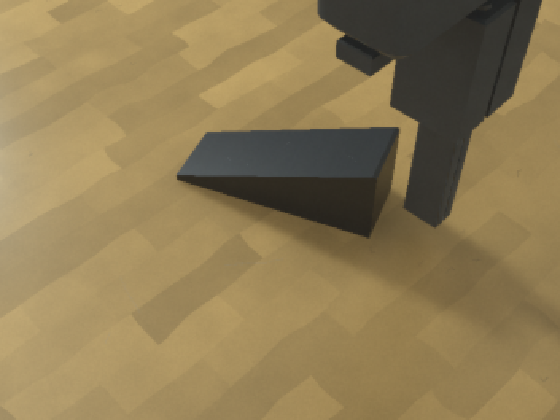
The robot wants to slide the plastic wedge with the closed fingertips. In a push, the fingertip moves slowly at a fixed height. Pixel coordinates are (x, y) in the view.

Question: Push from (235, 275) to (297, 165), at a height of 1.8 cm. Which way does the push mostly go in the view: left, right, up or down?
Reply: up

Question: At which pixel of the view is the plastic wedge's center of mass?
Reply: (310, 172)

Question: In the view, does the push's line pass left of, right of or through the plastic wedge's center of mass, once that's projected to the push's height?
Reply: Left of it

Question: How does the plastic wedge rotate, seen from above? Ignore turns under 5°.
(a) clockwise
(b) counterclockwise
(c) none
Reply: a
